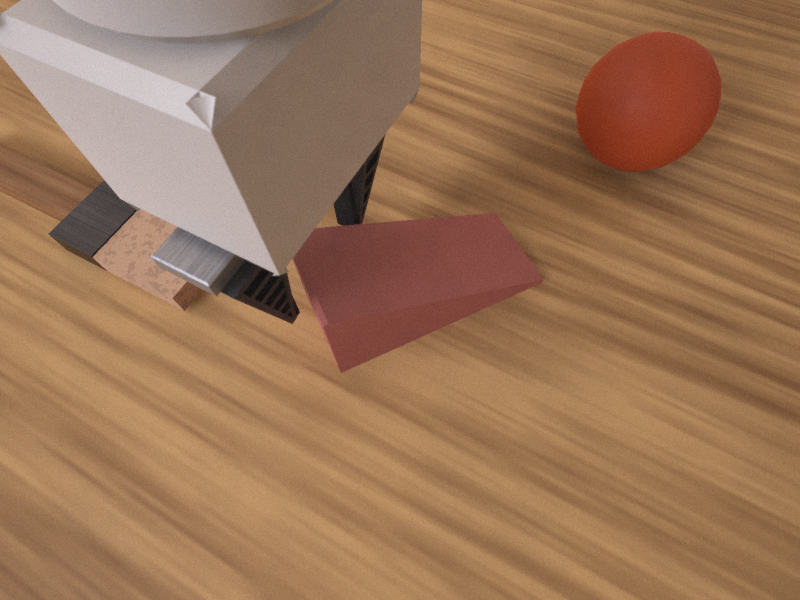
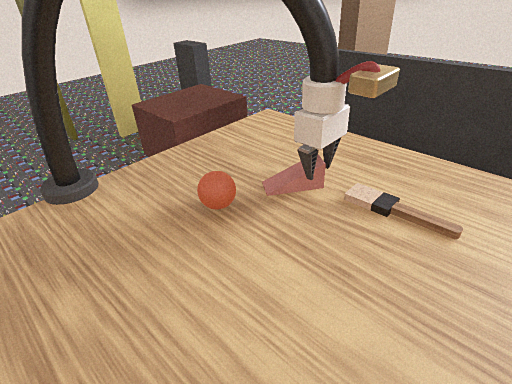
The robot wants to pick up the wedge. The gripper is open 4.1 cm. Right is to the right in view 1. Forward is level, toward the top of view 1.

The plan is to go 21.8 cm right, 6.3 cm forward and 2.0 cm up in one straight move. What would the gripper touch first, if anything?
The wedge
